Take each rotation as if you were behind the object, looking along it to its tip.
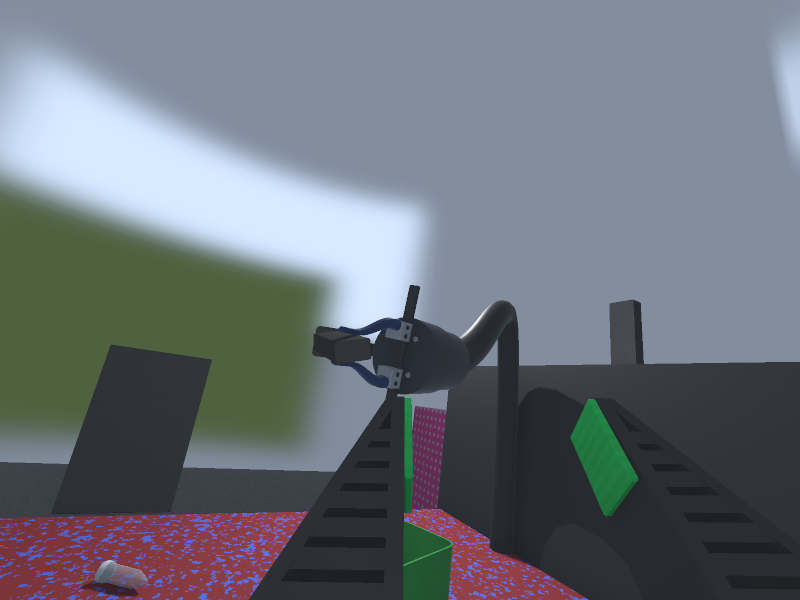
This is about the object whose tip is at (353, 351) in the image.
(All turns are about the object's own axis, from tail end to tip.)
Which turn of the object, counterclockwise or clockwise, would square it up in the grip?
counterclockwise

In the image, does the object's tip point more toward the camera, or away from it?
toward
